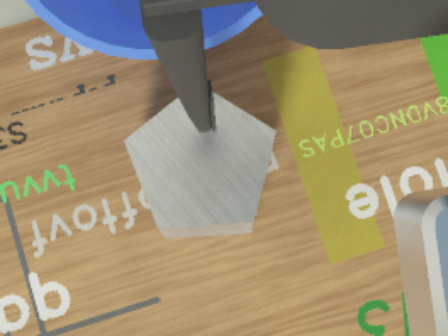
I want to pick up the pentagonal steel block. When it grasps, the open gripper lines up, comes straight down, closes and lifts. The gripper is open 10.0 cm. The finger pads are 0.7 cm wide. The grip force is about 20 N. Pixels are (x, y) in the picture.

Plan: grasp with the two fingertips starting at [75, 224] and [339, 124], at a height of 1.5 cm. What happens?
It's held firmly, and lifts cleanly.
